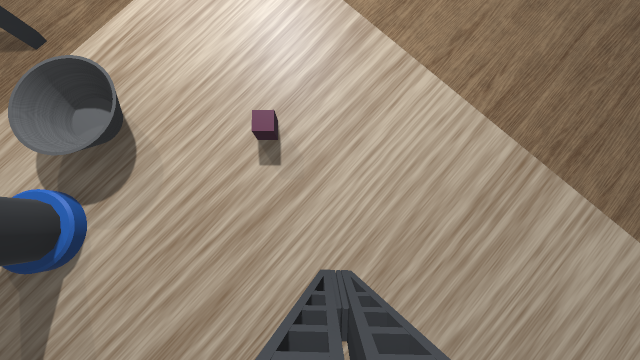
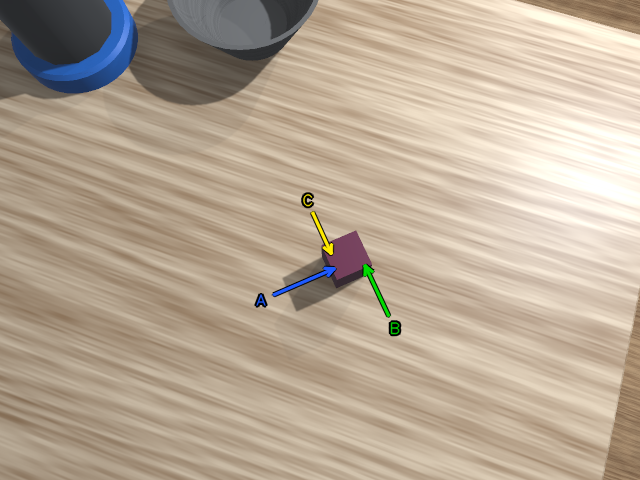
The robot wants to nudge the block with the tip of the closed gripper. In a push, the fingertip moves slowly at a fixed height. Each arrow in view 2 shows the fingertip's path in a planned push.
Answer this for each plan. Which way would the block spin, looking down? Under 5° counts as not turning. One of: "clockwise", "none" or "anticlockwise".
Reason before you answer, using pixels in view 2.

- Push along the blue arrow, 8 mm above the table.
Center of mass: [345, 260]
Path: [274, 294] to [333, 268]
The line of the push goes through the center of mass.
That leaves almost no lever to turn it.
Answer: none
